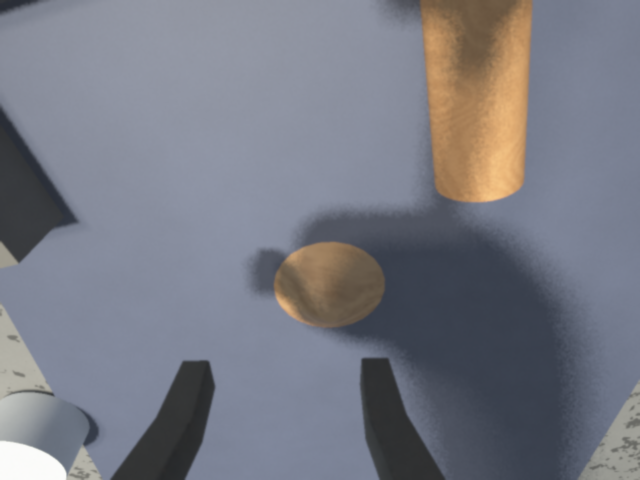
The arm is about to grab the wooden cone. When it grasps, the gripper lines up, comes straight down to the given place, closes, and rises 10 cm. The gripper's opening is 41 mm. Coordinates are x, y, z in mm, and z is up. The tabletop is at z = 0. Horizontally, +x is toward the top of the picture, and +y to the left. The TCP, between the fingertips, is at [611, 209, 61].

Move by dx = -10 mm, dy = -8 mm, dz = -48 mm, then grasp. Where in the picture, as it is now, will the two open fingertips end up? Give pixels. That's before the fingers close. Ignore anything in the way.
[262, 289] and [369, 287]

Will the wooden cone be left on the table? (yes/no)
yes
